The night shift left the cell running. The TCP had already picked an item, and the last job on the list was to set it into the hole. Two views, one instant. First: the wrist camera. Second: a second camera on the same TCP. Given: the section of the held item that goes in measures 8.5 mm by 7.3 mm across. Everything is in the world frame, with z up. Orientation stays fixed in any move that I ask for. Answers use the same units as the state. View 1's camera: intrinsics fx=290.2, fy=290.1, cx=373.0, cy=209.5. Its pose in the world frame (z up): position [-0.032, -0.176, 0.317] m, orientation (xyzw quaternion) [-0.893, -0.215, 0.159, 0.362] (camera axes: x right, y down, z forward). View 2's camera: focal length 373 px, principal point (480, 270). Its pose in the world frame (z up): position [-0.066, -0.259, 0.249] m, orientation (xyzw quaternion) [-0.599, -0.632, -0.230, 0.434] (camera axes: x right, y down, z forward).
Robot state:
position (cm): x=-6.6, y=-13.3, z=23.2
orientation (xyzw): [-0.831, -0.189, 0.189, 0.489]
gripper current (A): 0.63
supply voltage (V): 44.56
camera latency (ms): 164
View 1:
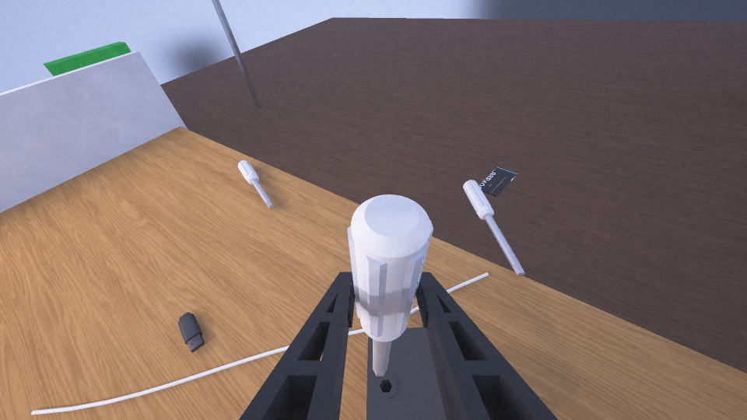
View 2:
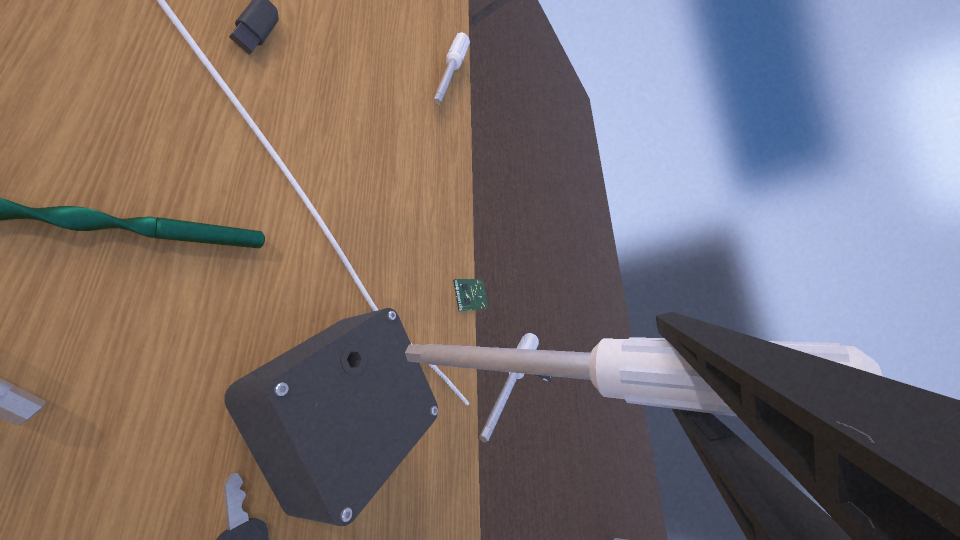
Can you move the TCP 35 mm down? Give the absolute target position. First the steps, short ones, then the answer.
Now at x=-6.6, y=-13.3, z=23.2
Move by x=0.0, y=0.0, z=-3.5
x: -6.6 + 0.0 = -6.6
y: -13.3 + 0.0 = -13.3
z: 23.2 - 3.5 = 19.7
Final answer: x=-6.6, y=-13.3, z=19.7
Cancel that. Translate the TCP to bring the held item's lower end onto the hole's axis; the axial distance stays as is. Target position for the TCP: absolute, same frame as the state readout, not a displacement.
x=-6.7, y=-13.1, z=23.2
